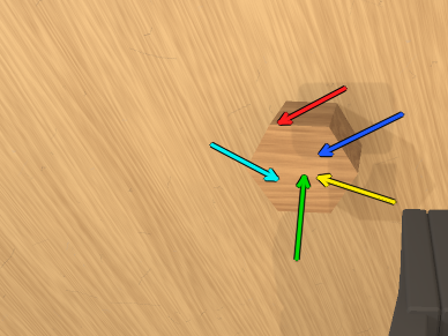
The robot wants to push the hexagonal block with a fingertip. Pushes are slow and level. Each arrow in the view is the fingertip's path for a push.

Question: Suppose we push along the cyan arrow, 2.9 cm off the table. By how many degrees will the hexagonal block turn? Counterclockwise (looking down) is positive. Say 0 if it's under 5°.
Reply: 25
